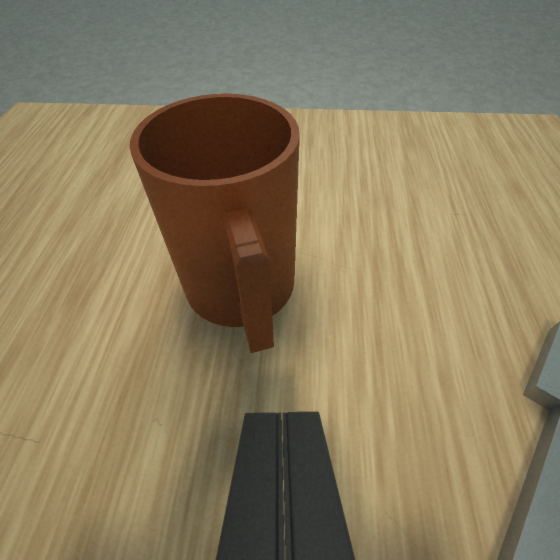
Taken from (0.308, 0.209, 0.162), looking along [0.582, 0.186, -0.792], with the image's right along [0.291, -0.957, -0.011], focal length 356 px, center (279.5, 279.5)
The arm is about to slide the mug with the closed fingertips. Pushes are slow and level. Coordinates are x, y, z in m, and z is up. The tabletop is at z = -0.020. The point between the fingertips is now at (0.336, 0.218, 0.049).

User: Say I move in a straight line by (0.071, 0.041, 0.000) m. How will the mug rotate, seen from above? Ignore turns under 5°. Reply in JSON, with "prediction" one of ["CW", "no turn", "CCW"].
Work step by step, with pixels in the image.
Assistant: The push goes from (282, 430) to (238, 240).
In the image, it goes mostly up.
The center of mass is at (233, 237). Projected to the push's height, it's at (228, 201).
The push's line passes through the center of mass.
Pushing up, through the center of mass, slides it with almost no turn.
Answer: {"prediction": "no turn"}

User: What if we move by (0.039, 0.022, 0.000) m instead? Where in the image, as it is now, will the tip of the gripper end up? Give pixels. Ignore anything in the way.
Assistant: (254, 309)

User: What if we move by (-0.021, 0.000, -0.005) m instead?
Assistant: (260, 512)

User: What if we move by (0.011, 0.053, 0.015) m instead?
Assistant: (131, 332)

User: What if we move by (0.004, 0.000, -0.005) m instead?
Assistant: (285, 423)

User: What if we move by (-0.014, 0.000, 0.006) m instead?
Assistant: (266, 478)

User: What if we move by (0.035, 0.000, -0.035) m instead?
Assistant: (305, 371)
